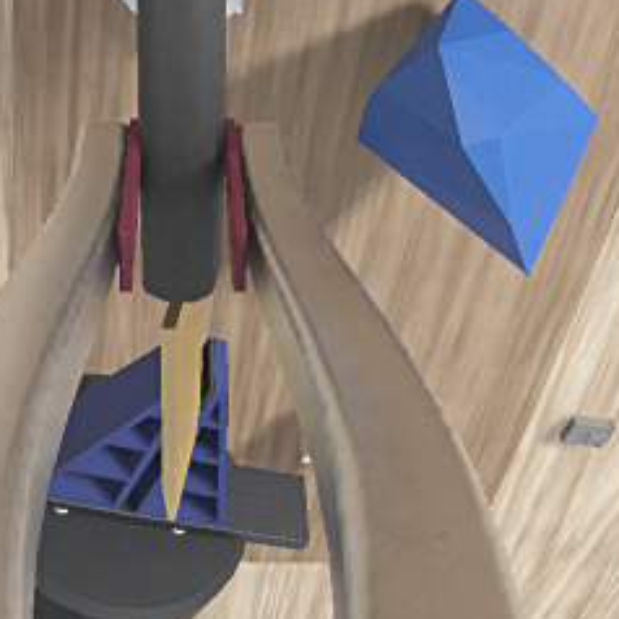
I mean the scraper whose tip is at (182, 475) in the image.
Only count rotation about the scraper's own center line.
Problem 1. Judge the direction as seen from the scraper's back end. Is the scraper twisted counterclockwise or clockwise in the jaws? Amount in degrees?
Clockwise, 10°
